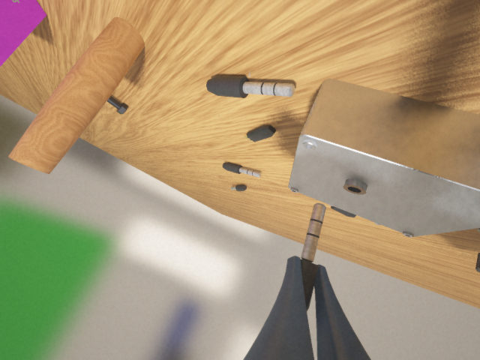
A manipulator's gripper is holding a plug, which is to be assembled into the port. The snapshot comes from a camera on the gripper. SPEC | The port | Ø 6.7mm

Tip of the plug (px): (320, 204)
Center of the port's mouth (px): (354, 189)
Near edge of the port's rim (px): (355, 187)
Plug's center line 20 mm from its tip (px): (311, 241)
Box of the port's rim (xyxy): [347, 186, 361, 192]
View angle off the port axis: 68°
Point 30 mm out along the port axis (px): (336, 243)
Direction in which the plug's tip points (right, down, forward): [0.32, -0.91, 0.26]
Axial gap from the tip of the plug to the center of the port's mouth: 14 mm
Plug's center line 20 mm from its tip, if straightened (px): (307, 239)
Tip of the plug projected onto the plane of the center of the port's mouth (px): (329, 181)
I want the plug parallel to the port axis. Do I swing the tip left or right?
Right
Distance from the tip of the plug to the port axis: 13 mm
